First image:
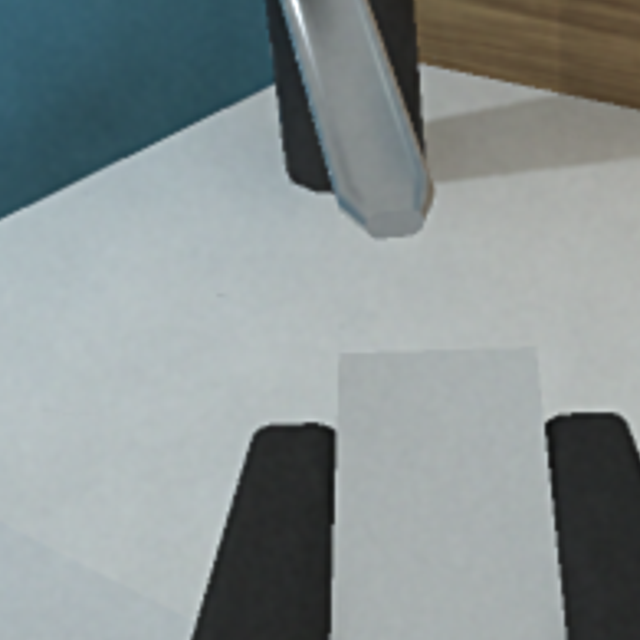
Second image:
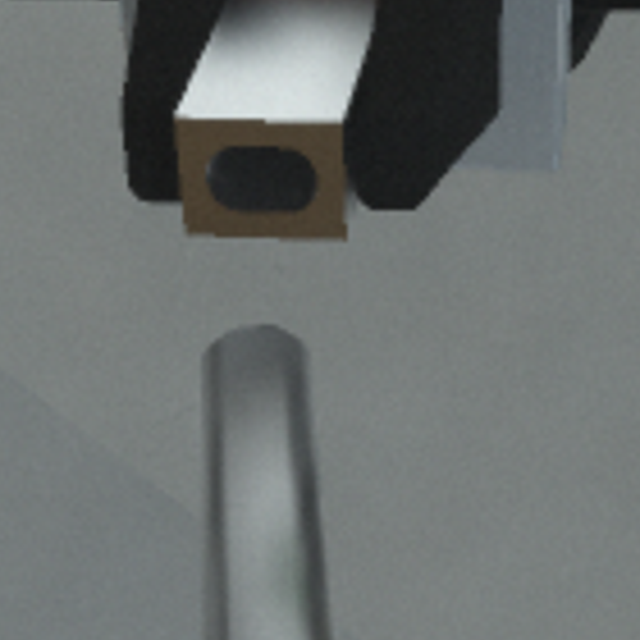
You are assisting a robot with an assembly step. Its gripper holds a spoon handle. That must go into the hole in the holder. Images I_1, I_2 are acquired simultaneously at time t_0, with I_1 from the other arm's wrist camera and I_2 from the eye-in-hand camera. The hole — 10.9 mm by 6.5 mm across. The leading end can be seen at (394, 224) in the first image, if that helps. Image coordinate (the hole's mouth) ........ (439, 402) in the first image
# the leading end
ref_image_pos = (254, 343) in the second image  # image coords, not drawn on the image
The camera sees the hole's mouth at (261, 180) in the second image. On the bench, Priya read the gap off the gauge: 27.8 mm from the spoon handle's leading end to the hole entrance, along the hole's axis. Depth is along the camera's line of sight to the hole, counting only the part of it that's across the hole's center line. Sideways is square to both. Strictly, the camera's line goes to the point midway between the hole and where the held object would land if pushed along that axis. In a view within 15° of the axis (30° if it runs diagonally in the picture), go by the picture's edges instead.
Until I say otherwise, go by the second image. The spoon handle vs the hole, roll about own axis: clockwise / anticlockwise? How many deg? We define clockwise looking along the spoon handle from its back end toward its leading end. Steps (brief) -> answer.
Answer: Across its leading end, its midline runs from (221, 347) to (287, 339)
Matched to the hole, that would run from (221, 345) to (287, 341)
So it's rolled about 4° anticlockwise
So: Anticlockwise, 4 deg
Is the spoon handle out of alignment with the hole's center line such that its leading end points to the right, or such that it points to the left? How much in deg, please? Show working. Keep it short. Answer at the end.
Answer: Leading end at (254, 343)
30 mm back along its center line: (262, 523)
If it were straight, that would be at (192, 529)
The difference has a component of 64.1 px to the right
At about 12.89 px/mm, that's 64.1 / 12.89 = 5.0 mm
Its back end leans asin(5.0 / 30) = 10° that way, so its leading end points to the left
So: Left, 10 deg
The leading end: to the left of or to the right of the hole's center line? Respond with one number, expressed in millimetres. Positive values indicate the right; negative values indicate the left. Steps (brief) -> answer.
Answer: Leading end at (254, 343), hole at (261, 180)
Gap along the axis ≈ 27.8 mm
Pushed straight in, it lands at (301, 203)
Its miss has a component of 45.3 px to the right
Scale that way ≈ 10.55 px/mm
Offset = 45.3 / 10.55 = 4.3 mm
So: 4.3
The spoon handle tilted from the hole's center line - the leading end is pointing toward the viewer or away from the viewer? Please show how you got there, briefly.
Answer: Leading end at (254, 343)
30 mm back along its center line: (262, 523)
If it were straight, that would be at (192, 529)
The difference has a component of 27.0 px toward the viewer
At about 10.75 px/mm, that's 27.0 / 10.75 = 2.5 mm
Its back end leans asin(2.5 / 30) = 5° that way, so its leading end points away from the viewer
So: Away
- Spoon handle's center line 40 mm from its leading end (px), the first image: (328, 13)
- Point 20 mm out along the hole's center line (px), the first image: (434, 254)
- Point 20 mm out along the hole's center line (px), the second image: (226, 277)
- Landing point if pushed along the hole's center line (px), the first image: (396, 422)
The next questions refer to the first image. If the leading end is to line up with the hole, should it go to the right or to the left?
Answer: Right
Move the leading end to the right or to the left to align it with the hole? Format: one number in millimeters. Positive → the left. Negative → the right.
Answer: -3.7
